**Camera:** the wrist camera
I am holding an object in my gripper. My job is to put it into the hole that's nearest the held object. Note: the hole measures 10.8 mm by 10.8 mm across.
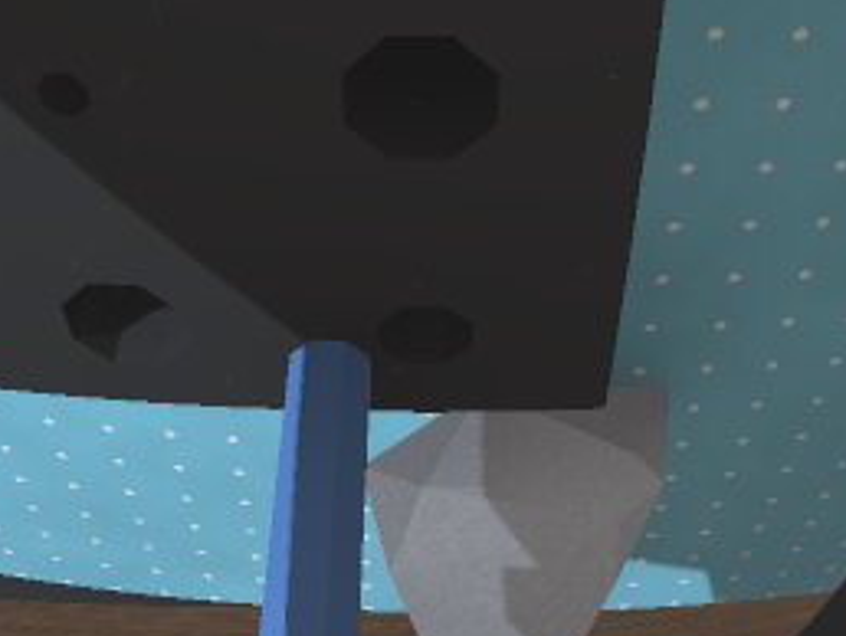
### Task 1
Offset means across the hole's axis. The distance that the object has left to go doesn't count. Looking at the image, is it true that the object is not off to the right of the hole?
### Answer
Yes
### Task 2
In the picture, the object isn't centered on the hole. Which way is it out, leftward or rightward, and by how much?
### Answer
Leftward, 11 mm
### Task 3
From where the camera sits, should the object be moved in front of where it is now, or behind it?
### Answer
in front
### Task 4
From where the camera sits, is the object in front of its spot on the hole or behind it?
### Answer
behind
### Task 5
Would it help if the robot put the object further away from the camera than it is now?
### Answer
No
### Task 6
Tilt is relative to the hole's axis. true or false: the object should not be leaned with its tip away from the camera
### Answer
true
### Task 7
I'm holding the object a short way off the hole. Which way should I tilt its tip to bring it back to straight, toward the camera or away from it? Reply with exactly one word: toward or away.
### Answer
toward
